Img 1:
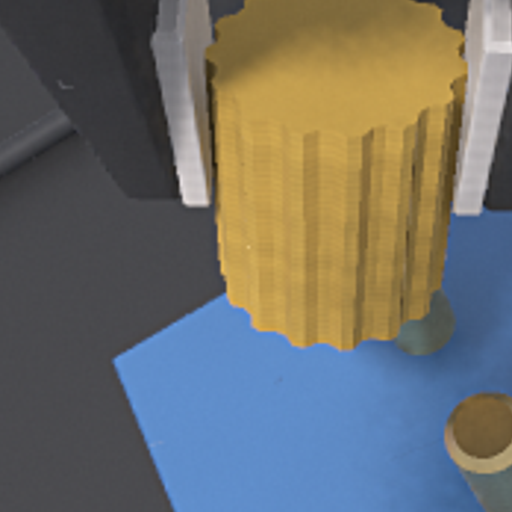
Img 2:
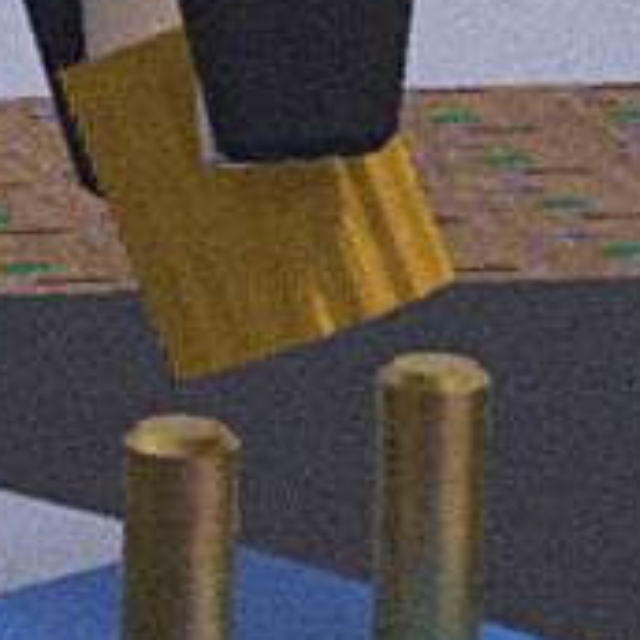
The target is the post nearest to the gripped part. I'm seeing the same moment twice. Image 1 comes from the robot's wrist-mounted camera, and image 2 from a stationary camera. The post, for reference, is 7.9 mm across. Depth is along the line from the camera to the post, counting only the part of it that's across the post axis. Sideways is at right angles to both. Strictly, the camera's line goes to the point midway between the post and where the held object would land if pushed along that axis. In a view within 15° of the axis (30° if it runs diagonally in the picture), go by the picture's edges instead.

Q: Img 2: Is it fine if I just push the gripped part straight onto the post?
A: No. Swing the gripped part's top 22° right and 10° closer to the camera, pivoting on its leading end. Move the gripped part 8.8 mm left and 2.2 mm closer to the camera. Then guide it straight on.
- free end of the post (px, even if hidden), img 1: (365, 218)
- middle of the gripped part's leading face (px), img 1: (331, 267)
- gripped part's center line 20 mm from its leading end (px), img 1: (336, 83)
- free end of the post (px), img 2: (182, 426)
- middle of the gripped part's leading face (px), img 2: (314, 328)
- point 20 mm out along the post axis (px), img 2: (188, 145)
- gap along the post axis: 6.8 mm
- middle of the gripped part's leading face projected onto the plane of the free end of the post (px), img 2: (311, 423)
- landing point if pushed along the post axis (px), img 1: (352, 300)
